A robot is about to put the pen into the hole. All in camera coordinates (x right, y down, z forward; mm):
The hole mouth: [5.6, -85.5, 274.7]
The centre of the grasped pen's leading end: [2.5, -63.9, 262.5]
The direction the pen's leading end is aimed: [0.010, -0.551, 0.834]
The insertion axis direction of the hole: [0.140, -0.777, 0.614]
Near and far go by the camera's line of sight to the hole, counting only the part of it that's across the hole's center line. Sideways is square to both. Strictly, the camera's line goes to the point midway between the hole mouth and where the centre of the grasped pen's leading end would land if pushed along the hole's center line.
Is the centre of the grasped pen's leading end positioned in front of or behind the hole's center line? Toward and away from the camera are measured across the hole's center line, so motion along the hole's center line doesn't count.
Behind
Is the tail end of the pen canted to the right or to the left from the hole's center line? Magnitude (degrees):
Right, 4°
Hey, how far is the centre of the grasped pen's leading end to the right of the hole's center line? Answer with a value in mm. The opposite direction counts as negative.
1.0
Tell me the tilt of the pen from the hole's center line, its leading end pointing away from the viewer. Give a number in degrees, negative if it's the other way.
19
